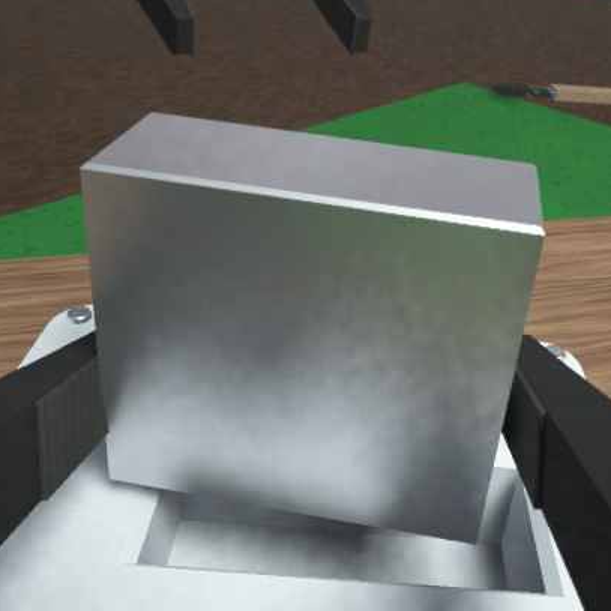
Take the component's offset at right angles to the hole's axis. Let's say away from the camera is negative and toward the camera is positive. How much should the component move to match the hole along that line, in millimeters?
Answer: +4 mm

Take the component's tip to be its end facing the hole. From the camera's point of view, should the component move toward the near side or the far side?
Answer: Toward the near side.

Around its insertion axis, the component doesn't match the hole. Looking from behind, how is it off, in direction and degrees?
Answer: Clockwise by 7°

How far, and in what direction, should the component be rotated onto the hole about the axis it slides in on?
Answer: 7 degrees counterclockwise

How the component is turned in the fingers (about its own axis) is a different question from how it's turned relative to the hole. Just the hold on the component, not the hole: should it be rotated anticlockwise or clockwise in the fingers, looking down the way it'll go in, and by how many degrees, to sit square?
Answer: Anticlockwise, 7°

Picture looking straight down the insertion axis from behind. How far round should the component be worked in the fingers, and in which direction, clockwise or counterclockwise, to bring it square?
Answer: 7° counterclockwise

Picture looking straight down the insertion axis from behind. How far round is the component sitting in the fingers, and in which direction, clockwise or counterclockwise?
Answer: 7° clockwise

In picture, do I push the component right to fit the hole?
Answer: Yes

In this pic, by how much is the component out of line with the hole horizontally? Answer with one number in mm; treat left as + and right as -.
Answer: +8 mm
